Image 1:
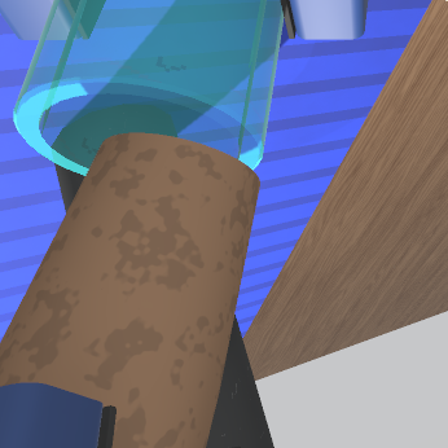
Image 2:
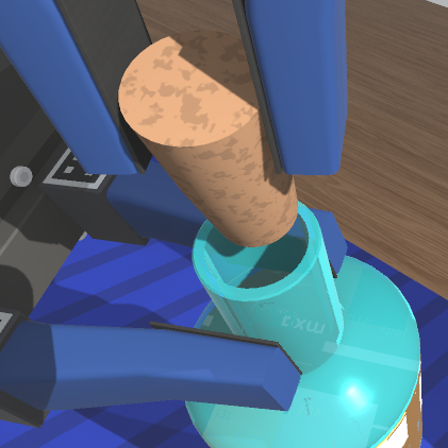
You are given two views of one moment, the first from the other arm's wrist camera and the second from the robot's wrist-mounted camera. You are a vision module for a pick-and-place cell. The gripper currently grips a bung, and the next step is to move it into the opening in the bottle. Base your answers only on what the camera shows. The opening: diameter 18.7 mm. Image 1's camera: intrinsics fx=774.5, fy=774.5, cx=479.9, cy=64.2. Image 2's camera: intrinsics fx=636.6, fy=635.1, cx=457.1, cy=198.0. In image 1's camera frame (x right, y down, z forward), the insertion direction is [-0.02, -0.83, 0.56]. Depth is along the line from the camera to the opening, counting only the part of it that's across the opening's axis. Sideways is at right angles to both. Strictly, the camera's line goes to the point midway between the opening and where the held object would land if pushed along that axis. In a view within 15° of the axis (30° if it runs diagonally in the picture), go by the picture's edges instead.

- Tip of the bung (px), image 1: (182, 167)
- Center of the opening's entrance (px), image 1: (142, 143)
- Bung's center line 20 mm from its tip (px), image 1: (106, 390)
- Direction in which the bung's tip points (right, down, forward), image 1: [0.12, -0.85, 0.51]
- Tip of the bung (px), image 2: (257, 209)
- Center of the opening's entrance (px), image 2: (257, 242)
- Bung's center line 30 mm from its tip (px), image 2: (210, 118)
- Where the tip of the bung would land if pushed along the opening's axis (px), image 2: (261, 219)
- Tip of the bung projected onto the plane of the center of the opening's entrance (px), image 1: (189, 136)
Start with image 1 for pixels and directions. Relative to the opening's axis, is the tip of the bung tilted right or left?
Right
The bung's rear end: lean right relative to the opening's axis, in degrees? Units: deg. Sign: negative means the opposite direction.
-6
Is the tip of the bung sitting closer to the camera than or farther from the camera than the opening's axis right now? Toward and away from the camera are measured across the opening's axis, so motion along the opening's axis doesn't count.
Closer
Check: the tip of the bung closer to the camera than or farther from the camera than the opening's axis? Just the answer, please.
Closer
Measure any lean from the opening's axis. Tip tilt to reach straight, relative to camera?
6° away from the camera.
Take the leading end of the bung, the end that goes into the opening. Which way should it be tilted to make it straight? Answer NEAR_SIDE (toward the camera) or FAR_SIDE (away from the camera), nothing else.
FAR_SIDE
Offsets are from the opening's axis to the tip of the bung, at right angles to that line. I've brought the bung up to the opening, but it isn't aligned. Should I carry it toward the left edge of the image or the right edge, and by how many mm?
The left edge, 4.0 mm
